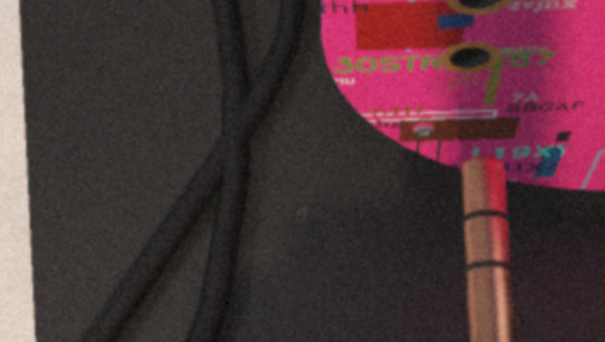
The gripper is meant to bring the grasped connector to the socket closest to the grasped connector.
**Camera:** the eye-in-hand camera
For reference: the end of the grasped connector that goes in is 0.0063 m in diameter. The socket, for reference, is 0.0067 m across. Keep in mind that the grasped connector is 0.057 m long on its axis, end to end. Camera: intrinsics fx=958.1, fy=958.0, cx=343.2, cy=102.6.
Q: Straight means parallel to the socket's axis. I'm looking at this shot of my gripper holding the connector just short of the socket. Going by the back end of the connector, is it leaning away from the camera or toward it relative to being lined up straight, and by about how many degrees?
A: Toward the camera, 2°
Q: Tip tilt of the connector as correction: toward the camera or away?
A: As correction, the tip should be tilted 2° toward the camera.
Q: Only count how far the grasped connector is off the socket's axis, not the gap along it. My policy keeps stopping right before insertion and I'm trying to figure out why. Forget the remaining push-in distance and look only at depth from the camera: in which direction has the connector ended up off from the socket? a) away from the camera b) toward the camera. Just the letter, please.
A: b
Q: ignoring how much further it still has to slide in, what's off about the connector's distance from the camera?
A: it's too close
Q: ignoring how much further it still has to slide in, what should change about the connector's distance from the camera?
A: make it farther
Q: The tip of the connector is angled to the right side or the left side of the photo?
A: It is angled to the right side.
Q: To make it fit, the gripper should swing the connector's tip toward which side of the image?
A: Left
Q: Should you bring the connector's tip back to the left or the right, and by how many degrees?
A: The left, 2°
